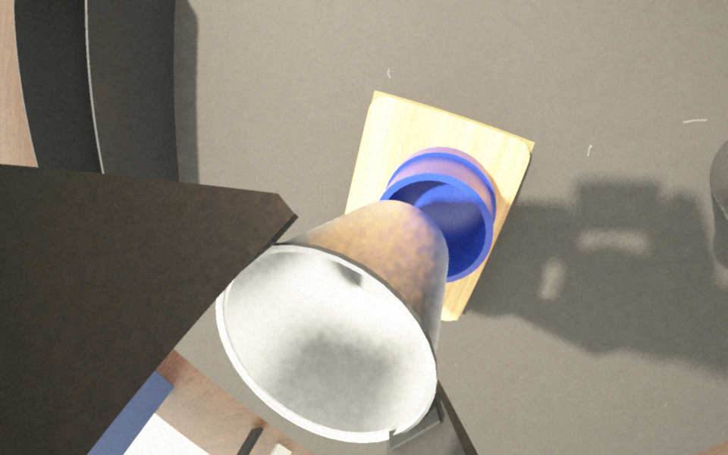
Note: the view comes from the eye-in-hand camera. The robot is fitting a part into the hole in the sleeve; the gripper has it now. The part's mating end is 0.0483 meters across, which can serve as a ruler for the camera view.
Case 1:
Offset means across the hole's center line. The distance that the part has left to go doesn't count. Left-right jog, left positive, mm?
-12 mm
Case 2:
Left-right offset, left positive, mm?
12 mm
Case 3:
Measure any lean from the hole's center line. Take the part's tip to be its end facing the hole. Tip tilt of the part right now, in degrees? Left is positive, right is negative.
-5°
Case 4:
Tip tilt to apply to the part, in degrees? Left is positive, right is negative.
+5°
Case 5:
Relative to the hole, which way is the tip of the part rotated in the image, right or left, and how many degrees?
Right, 5 degrees
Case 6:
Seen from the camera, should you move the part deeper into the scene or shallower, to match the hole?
Shallower
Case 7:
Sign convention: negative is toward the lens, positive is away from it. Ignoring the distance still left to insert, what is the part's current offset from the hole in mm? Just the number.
5
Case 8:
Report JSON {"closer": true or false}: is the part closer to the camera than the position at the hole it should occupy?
{"closer": false}
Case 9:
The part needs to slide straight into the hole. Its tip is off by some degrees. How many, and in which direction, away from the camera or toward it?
4 degrees, away from the camera.
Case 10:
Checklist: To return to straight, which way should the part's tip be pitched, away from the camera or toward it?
The tip should be pitched 4° toward the camera.
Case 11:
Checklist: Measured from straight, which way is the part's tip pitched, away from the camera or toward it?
The tip is pitched 4° away from the camera.
